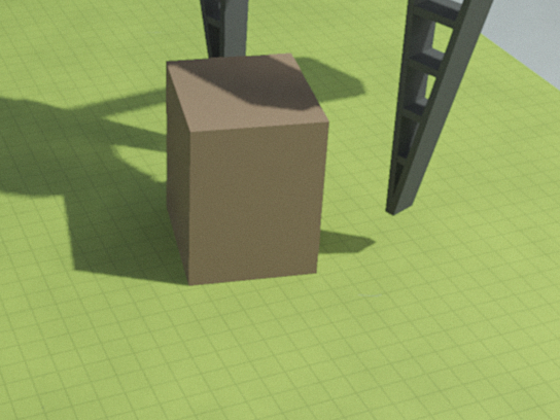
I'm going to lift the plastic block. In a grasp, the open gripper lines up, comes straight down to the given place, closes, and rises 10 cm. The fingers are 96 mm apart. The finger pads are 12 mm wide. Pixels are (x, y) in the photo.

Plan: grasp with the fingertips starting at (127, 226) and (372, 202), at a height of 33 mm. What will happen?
It's held firmly, and lifts cleanly.
